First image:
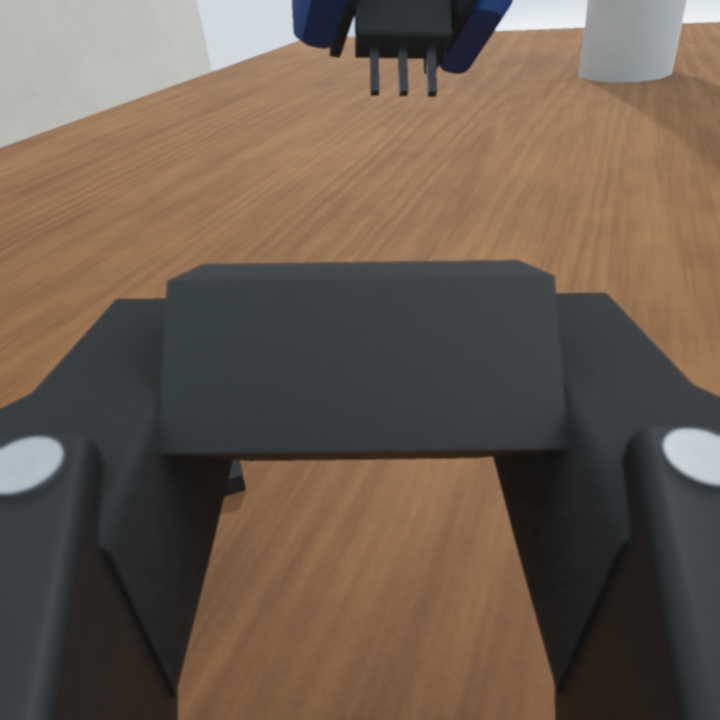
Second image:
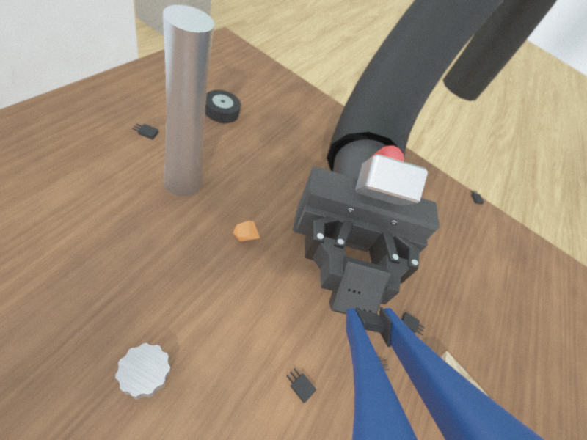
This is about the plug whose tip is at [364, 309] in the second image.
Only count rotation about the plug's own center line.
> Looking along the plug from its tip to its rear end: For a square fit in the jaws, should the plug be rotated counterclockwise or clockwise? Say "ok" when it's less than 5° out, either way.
Clockwise

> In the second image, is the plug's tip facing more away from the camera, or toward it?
Away
